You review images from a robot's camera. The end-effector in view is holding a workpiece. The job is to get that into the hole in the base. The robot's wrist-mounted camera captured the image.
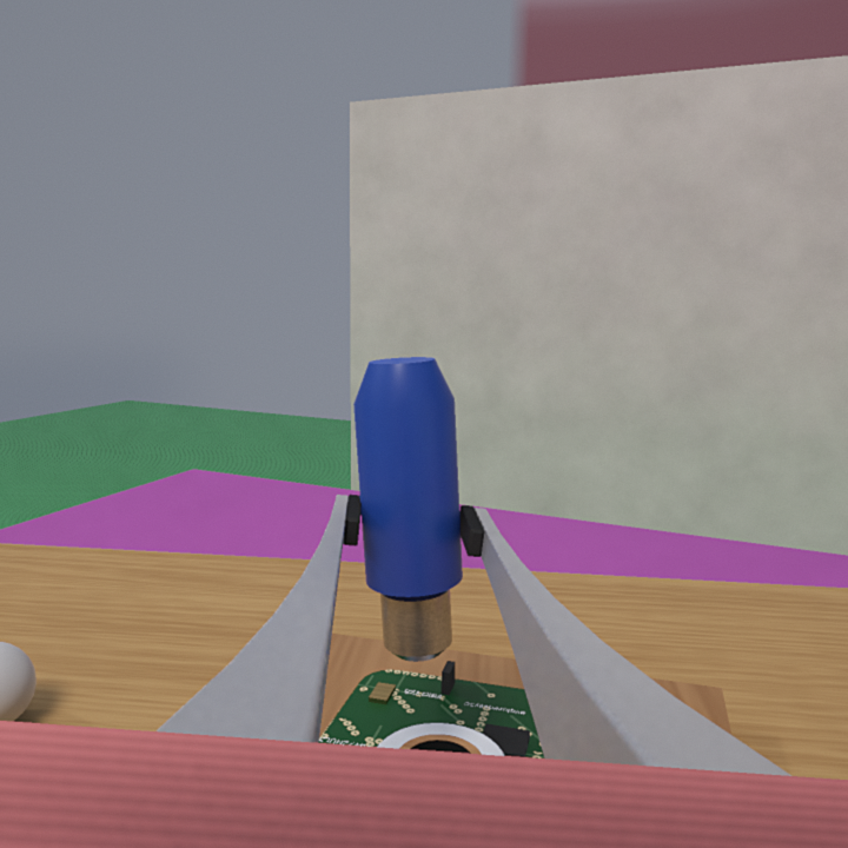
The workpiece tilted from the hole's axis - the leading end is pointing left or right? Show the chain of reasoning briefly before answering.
Leading end at [418, 650]
50 mm back along its center line: [402, 378]
If it were straight, that would be at [422, 378]
The difference has a component of 19.3 px left
At about 5.84 px/mm, that's 19.3 / 5.84 = 3.3 mm
Its back end leans asin(3.3 / 50) = 4° that way, so its leading end points right
Answer: Right

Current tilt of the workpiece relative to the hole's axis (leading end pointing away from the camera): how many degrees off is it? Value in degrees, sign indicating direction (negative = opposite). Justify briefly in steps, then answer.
Leading end at [418, 650]
50 mm back along its center line: [402, 378]
If it were straight, that would be at [422, 378]
The difference has a component of 0.1 px farther from the camera
At about 0.71 px/mm, that's 0.1 / 0.71 = 0.1 mm
Its back end leans asin(0.1 / 50) = 0° that way
Answer: 0
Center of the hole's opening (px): [439, 759]
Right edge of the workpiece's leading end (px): [442, 649]
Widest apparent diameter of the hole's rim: 69 px
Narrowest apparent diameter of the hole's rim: 41 px
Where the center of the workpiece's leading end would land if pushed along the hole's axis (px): [417, 760]
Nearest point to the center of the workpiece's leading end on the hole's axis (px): [441, 649]
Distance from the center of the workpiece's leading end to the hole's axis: 4.2 mm
